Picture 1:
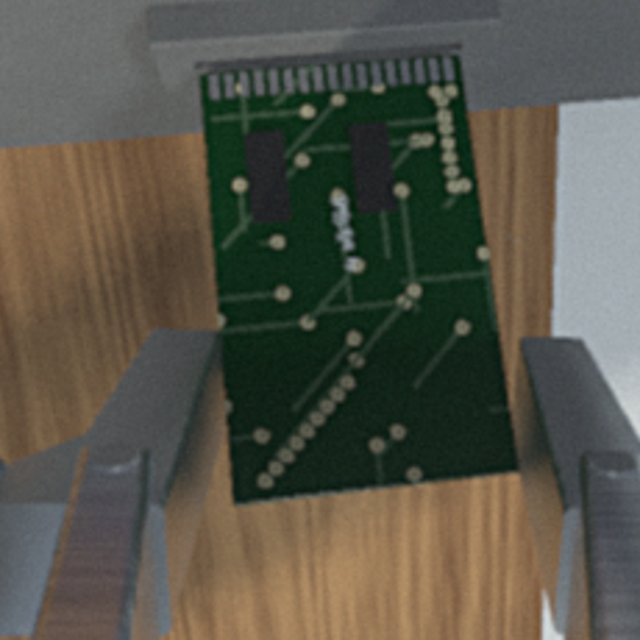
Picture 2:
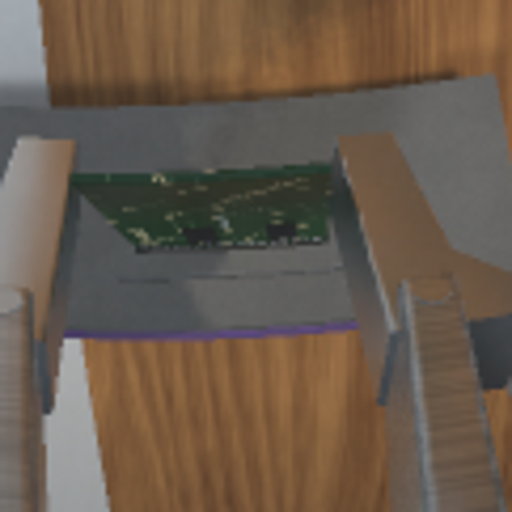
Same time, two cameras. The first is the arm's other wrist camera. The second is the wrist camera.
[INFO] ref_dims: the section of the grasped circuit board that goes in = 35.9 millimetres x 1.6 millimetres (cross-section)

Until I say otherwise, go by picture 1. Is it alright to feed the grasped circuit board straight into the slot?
Yes. It's lined up and straight, so push it straight in.
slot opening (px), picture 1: (330, 57)
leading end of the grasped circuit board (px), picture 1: (331, 65)
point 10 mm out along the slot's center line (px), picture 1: (337, 123)
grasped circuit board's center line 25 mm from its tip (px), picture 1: (349, 234)
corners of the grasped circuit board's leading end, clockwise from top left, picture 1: (198, 73), (460, 53), (459, 59), (199, 78)
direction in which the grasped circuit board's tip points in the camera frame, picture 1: [-0.13, -0.96, 0.26]
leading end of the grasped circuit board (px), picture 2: (231, 242)
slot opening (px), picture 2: (231, 243)
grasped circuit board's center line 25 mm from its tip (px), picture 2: (220, 219)
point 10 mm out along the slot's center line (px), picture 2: (227, 235)
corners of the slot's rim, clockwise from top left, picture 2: (136, 241), (327, 231), (328, 242), (136, 251)
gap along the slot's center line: 1 mm
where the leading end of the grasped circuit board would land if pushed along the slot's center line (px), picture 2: (231, 243)
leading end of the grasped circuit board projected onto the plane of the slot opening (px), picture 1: (330, 57)
